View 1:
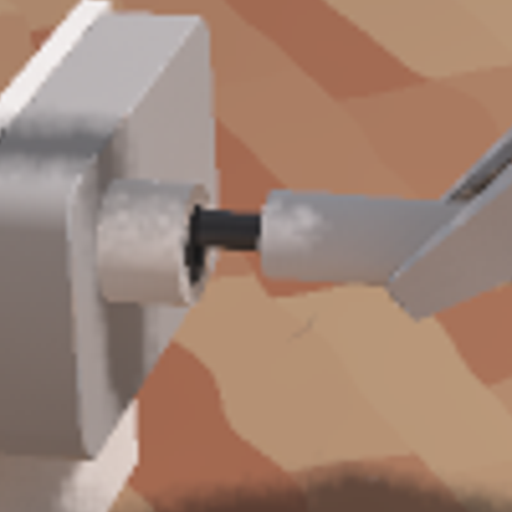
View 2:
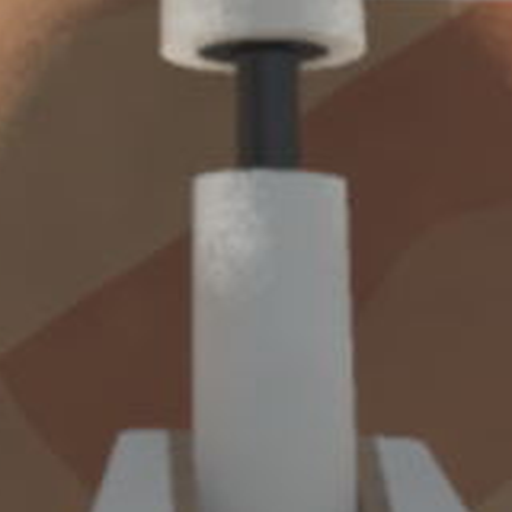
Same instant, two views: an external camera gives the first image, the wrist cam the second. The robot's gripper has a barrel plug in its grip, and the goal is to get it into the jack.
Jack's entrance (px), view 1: (196, 245)
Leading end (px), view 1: (196, 228)
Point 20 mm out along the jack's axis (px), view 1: (334, 254)
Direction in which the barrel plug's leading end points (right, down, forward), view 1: [-0.95, -0.06, 0.29]
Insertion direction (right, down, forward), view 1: [-0.96, -0.05, 0.27]
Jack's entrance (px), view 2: (262, 52)
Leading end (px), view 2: (267, 47)
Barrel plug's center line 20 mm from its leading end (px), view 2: (271, 298)
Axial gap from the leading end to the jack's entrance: 0 mm
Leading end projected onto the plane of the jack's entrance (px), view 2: (267, 45)
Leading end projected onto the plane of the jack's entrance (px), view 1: (195, 227)

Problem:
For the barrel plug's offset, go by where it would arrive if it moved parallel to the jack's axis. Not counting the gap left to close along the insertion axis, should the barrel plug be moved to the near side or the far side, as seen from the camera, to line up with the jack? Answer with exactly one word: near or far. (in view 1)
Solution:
far

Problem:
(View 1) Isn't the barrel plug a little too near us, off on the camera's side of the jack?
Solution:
Yes

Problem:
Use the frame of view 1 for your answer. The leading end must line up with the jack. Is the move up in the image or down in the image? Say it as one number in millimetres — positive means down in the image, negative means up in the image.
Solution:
2

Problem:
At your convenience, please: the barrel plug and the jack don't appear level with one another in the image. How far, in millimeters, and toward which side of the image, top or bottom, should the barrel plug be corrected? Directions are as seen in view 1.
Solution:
Toward the bottom, 2 mm
